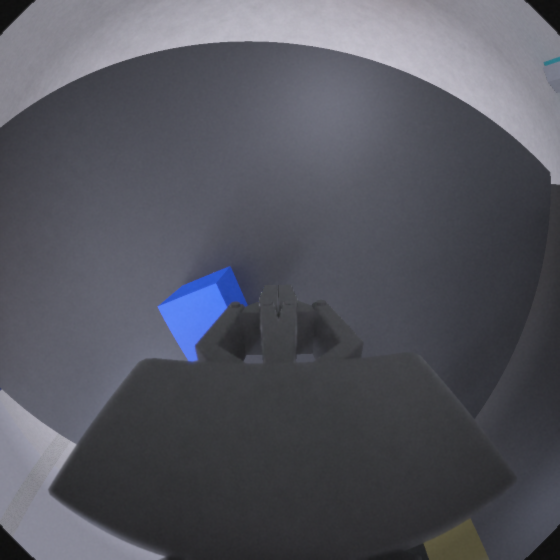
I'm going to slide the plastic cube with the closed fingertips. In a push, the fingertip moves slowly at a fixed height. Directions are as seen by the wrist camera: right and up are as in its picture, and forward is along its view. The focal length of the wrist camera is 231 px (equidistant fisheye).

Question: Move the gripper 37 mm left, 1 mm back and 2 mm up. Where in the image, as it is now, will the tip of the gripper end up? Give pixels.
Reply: (221, 298)

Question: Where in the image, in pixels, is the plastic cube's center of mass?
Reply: (209, 312)

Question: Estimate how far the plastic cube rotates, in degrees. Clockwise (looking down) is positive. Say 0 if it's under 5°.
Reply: -8

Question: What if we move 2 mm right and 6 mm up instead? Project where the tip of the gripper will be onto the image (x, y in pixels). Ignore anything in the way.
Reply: (280, 293)
